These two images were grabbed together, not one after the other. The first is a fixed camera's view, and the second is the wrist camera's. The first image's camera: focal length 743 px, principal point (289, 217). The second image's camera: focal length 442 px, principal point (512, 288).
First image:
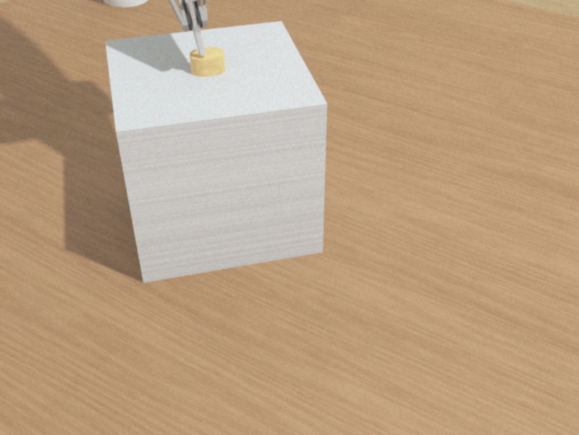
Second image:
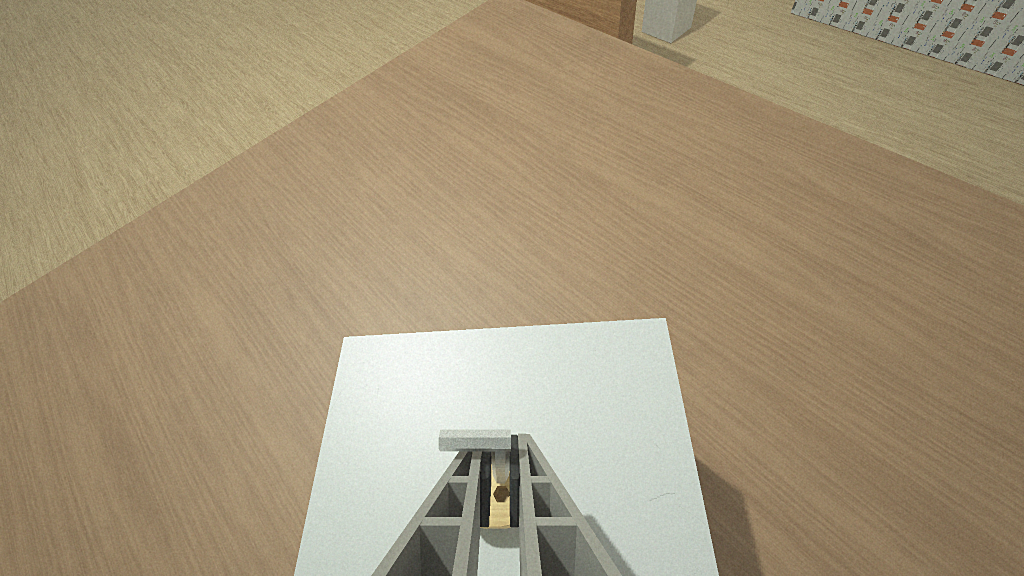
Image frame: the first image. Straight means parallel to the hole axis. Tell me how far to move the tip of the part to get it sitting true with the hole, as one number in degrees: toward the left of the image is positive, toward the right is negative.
8°
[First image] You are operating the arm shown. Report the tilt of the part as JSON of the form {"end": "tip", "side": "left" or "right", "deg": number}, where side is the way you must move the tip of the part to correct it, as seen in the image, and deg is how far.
{"end": "tip", "side": "left", "deg": 8}
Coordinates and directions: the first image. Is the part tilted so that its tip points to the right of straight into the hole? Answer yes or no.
yes
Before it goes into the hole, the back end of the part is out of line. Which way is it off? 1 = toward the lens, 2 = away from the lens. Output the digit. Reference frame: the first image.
1
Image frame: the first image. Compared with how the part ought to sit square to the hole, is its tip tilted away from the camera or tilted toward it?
Away from the camera
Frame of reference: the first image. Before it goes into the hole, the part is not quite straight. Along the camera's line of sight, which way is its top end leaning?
Toward the camera
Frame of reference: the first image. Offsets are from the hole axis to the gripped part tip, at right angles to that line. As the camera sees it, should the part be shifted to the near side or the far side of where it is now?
the far side
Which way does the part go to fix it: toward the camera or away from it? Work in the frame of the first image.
Away from the camera, 4.6 mm.
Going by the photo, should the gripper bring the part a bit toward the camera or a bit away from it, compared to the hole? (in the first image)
A bit away from the camera, 4.6 mm.
